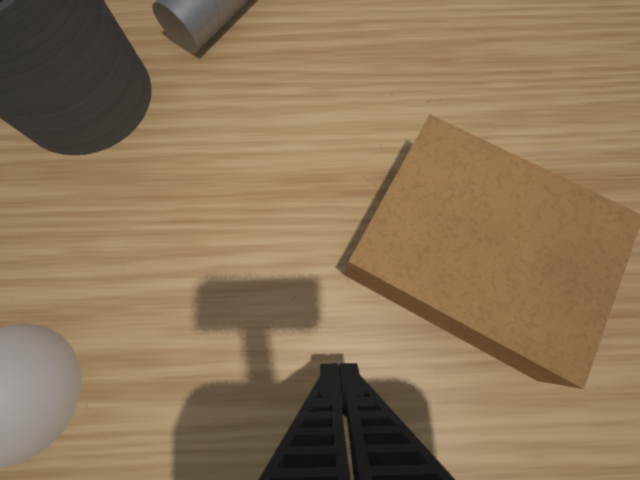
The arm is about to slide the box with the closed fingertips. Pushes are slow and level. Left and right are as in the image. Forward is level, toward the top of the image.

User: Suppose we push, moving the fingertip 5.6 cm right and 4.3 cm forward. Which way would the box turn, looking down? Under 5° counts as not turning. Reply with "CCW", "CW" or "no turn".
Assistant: no turn

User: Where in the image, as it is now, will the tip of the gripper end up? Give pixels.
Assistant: (451, 277)

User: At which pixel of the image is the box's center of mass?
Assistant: (483, 247)

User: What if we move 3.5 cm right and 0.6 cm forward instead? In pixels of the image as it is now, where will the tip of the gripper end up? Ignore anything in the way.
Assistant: (413, 356)

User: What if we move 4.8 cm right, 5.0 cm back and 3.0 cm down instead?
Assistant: (432, 470)

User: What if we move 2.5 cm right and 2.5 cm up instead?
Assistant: (405, 373)

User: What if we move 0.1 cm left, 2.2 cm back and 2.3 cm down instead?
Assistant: (334, 412)

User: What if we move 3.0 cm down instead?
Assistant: (335, 365)
